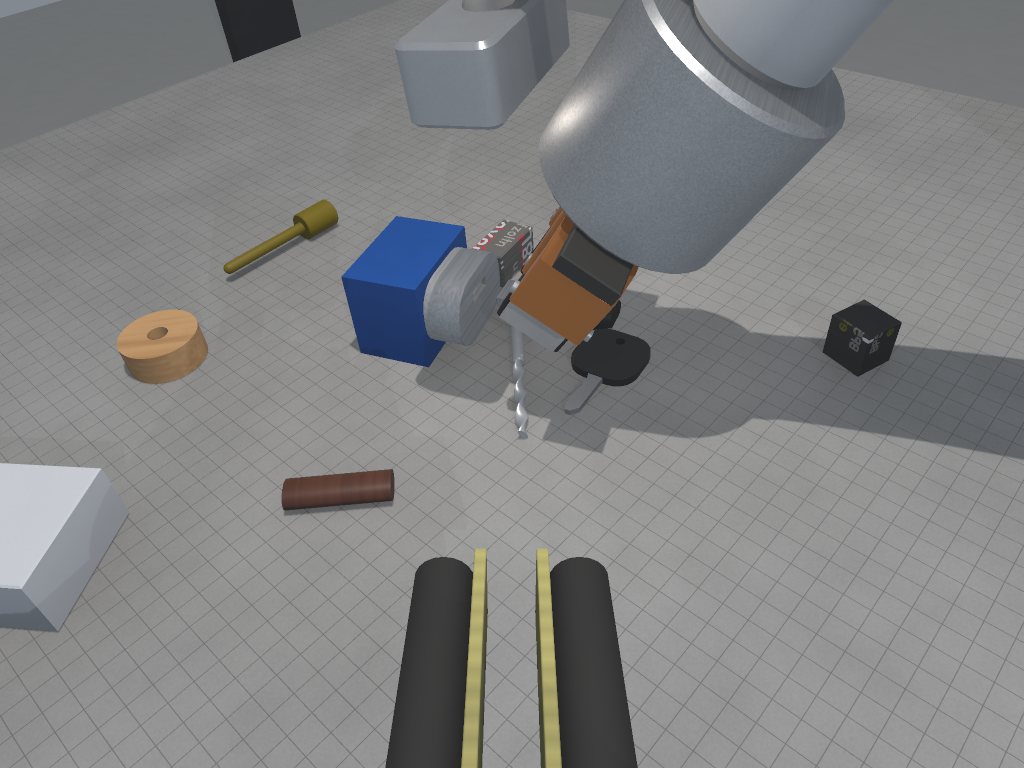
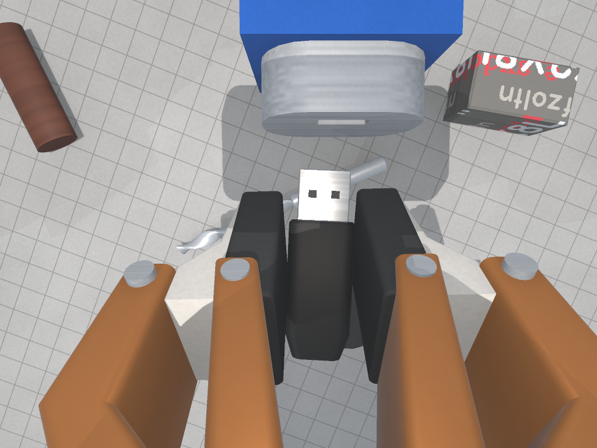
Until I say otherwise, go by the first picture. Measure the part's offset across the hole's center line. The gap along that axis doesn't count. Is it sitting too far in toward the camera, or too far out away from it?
Too far in toward the camera
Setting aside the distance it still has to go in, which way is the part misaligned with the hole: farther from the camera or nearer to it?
Nearer
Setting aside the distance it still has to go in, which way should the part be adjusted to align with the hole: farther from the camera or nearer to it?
Farther
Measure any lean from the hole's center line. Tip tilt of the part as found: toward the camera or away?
As found, the tip is tilted 3° away from the camera.
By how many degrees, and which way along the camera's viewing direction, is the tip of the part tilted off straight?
3° away from the camera
